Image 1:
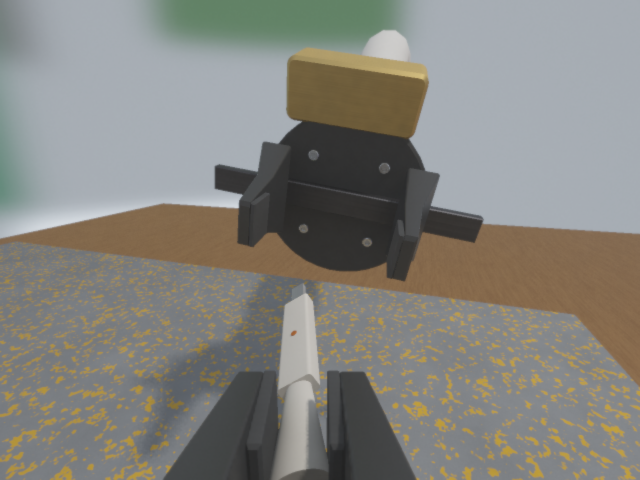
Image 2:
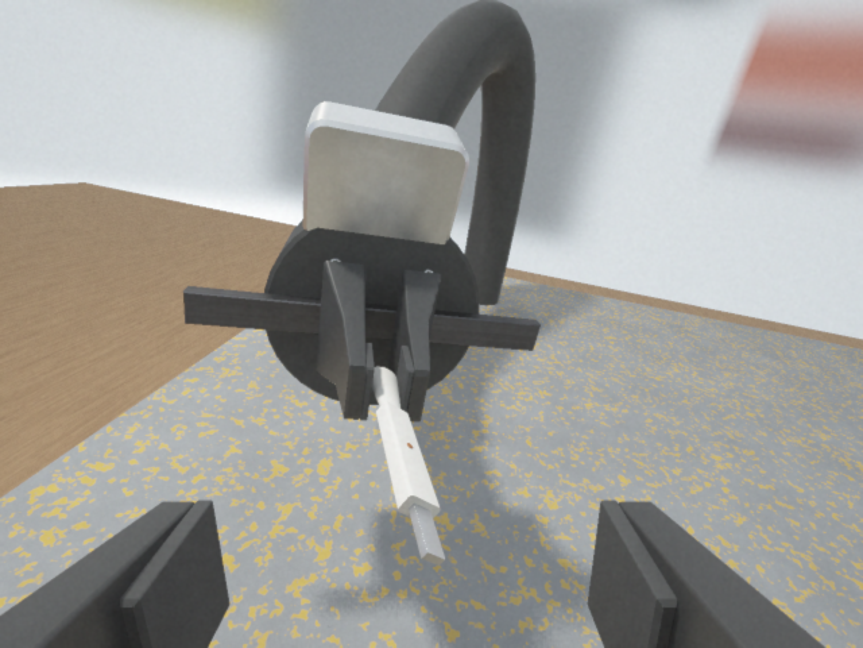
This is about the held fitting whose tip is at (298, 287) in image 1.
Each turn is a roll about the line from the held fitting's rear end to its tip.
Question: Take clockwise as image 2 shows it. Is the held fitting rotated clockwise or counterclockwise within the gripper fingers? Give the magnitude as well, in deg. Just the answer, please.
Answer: clockwise, 31.2 degrees
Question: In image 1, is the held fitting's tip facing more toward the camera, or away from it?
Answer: away
